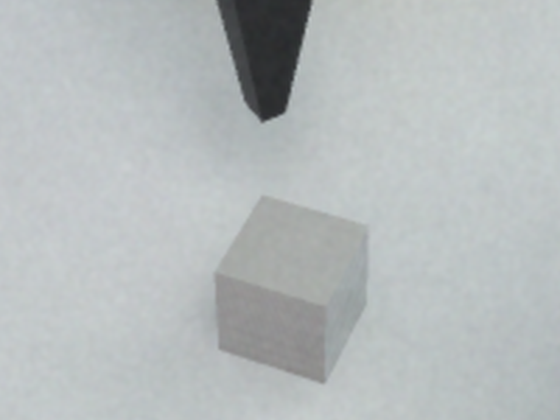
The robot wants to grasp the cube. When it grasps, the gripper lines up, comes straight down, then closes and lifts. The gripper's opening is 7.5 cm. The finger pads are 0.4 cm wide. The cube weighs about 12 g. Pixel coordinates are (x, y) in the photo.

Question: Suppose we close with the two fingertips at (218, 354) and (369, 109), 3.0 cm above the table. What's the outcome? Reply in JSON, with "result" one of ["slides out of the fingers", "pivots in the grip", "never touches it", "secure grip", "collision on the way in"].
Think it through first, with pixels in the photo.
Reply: Way in: clear.
Between the pads: nothing. They close 0.6 cm short of it.
Answer: {"result": "never touches it"}
